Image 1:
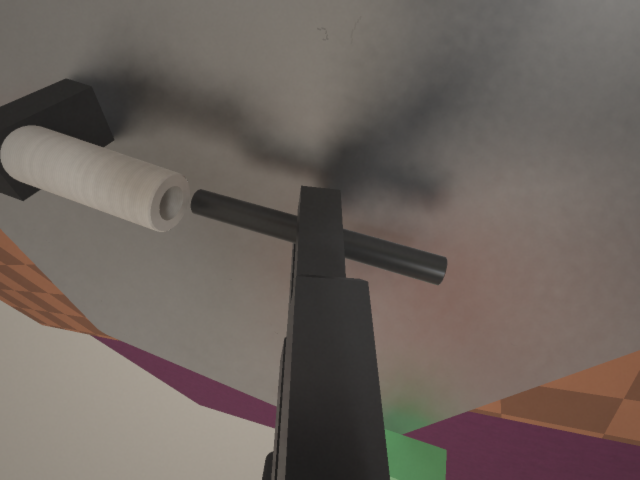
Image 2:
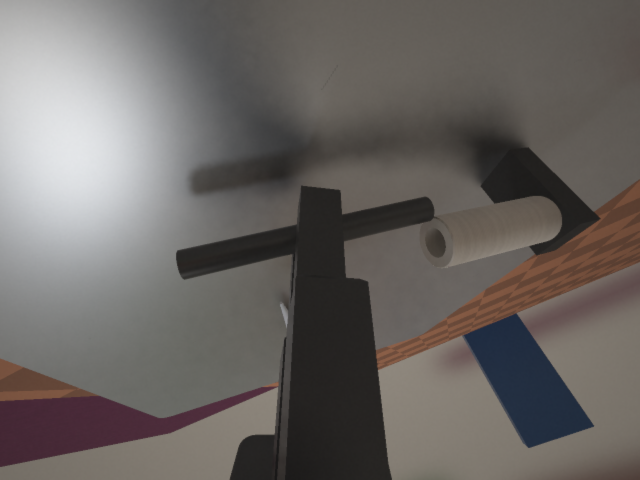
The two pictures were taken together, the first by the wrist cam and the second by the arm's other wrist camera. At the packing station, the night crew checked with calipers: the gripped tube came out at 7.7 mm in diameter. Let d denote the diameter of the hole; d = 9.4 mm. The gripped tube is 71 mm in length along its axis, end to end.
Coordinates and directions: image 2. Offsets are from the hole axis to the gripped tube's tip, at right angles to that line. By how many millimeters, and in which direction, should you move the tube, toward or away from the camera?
1 mm away from the camera
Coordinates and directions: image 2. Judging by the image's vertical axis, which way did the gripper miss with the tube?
Up
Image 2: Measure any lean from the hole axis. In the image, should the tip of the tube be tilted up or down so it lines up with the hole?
down
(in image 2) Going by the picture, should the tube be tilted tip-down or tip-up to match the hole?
tip-down
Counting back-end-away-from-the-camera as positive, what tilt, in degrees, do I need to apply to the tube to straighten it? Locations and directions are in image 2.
-4 degrees
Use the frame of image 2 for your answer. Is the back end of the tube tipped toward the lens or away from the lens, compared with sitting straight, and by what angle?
Away from the lens, 4°
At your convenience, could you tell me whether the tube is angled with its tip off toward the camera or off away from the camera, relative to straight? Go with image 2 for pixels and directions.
Toward
